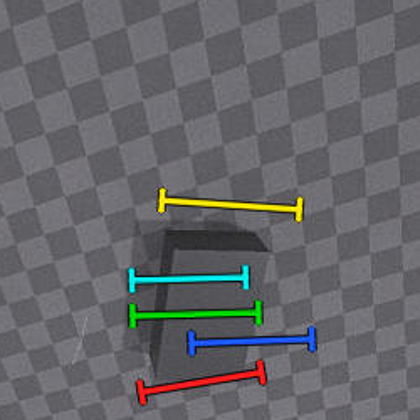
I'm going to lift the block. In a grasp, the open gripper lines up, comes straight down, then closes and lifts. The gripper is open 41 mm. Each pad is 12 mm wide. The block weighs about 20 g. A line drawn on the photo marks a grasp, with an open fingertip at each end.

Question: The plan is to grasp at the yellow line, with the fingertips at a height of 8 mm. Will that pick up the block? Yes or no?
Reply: No
